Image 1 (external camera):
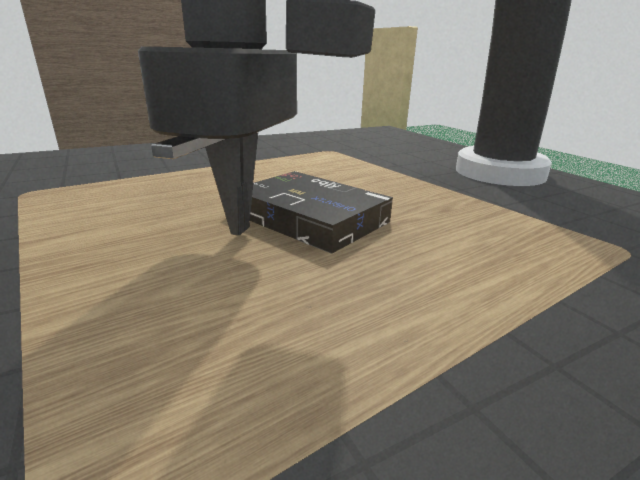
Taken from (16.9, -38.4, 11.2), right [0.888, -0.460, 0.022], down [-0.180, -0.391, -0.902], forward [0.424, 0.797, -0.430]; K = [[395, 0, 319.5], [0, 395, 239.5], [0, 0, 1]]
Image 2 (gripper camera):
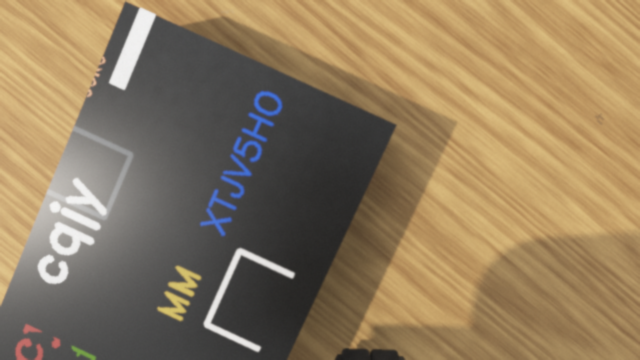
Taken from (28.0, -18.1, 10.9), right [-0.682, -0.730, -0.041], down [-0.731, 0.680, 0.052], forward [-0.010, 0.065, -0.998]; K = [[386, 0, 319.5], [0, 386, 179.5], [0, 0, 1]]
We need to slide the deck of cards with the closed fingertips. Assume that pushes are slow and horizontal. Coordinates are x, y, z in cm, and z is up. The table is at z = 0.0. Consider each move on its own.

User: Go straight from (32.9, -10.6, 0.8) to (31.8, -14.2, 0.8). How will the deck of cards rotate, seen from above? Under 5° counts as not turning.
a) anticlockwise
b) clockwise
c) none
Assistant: b

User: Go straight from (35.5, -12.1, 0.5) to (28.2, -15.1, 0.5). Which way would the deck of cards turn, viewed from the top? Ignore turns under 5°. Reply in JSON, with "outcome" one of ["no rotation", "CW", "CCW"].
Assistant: {"outcome": "CW"}

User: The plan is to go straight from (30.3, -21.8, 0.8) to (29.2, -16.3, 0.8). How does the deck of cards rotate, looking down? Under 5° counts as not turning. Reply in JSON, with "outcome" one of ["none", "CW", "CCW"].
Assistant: {"outcome": "none"}

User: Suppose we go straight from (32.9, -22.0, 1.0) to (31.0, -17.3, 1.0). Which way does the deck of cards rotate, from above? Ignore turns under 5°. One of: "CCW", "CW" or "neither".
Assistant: neither

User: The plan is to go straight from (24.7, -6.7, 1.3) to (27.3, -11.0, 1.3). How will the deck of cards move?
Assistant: It slides along with almost no turn.
